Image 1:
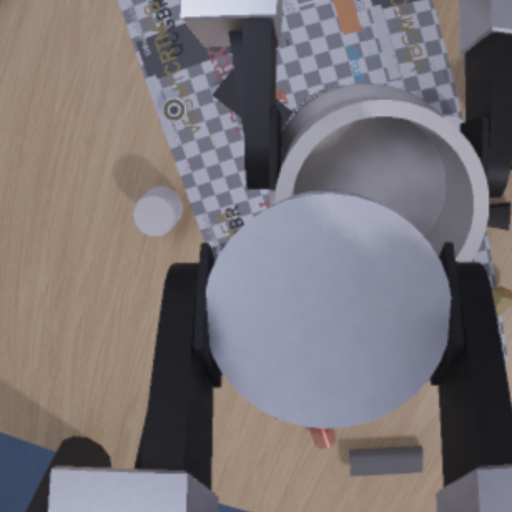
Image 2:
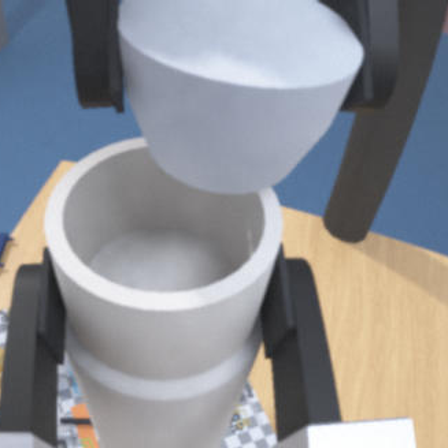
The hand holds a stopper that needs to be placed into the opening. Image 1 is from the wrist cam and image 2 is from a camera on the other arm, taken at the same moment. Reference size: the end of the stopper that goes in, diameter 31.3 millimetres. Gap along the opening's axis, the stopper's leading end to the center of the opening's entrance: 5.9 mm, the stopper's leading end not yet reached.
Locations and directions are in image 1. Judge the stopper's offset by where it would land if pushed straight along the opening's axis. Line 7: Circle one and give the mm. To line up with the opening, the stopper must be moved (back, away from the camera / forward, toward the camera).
Forward, toward the camera, 6.7 mm
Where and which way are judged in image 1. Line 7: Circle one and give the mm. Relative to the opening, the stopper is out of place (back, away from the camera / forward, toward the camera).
Back, away from the camera, 6.7 mm
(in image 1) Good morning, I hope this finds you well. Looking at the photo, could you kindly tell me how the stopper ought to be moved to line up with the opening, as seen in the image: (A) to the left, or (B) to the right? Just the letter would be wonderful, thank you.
B
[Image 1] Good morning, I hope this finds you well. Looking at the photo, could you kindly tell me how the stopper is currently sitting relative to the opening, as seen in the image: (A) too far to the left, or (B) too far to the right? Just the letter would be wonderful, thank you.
A
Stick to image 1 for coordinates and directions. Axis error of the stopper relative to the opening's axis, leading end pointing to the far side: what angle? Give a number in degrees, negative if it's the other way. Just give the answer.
+3.1
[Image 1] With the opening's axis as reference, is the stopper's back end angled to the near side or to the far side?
Near side
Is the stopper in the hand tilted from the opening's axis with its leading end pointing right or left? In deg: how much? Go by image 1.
0.5 degrees right
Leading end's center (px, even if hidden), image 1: (327, 274)
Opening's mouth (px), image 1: (384, 208)
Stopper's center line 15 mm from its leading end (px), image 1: (327, 301)
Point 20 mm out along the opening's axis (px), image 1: (401, 237)
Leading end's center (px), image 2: (222, 140)
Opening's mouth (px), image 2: (163, 208)
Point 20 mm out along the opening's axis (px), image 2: (165, 104)
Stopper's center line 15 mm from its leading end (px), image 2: (234, 65)
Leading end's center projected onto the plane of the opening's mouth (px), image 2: (218, 166)
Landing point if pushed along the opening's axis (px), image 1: (326, 263)
